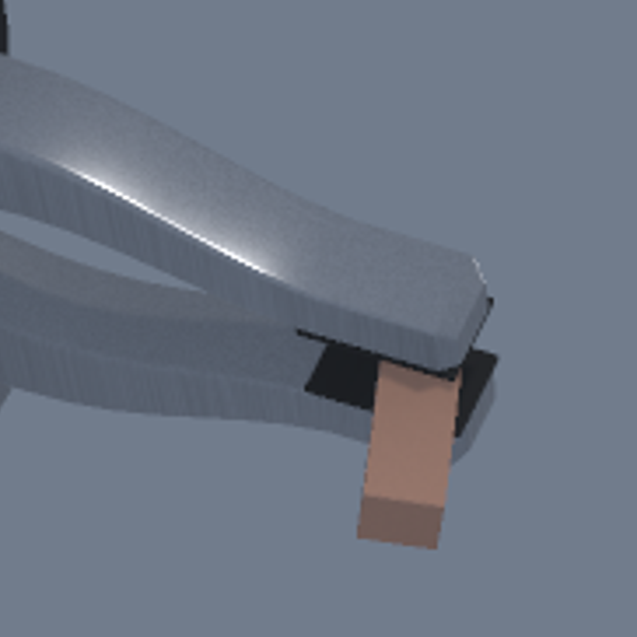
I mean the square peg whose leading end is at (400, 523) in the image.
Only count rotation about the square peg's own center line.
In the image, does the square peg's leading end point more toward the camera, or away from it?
Toward
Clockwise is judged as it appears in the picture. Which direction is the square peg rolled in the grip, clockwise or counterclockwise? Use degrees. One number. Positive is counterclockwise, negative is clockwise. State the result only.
-10
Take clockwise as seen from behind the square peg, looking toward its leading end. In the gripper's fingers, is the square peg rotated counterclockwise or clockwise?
Counterclockwise
